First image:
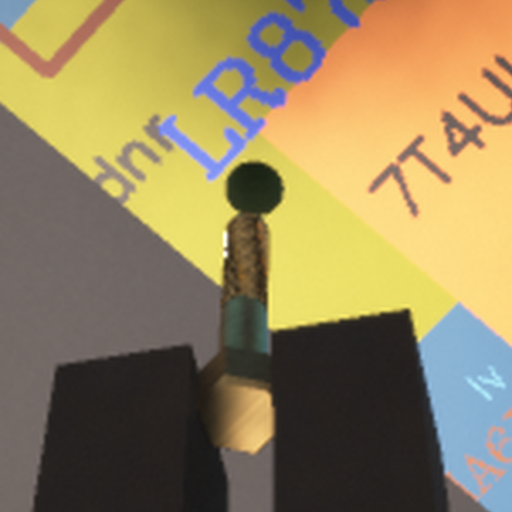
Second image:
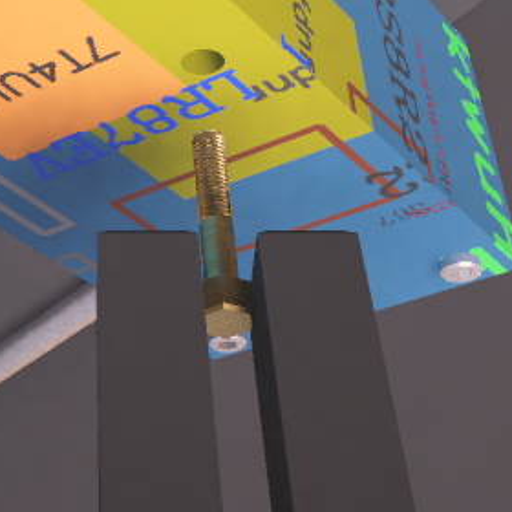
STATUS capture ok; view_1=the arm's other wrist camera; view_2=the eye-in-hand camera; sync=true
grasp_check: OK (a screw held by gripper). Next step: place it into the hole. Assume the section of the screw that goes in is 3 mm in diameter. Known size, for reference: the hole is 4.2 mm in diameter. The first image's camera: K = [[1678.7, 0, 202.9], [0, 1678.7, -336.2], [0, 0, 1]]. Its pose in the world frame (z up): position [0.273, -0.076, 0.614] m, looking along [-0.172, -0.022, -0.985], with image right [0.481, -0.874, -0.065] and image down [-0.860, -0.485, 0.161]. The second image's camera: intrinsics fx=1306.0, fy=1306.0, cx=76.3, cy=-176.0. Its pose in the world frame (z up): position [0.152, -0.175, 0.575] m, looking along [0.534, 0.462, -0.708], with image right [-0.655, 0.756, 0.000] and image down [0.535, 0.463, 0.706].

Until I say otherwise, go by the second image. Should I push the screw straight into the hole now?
No. Tilt the screw's rear end 5° farther from the camera, pivoting on its tip. Move the screw 0.9 mm closer to the camera. Then guide it straight in.
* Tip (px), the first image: [247, 231]
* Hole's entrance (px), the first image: [254, 189]
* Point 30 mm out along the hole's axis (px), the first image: [234, 455]
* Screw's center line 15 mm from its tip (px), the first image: [241, 382]
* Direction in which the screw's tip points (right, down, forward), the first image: [0.05, -0.25, 0.97]
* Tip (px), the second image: [207, 138]
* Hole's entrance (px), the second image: [202, 62]
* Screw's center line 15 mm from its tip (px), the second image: [222, 289]
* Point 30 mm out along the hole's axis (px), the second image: [228, 383]
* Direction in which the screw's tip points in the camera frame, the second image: [0.00, -0.64, 0.77]
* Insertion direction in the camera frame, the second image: [0.00, -0.71, 0.71]
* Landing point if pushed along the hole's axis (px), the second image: [202, 67]
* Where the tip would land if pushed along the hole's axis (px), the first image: [251, 177]
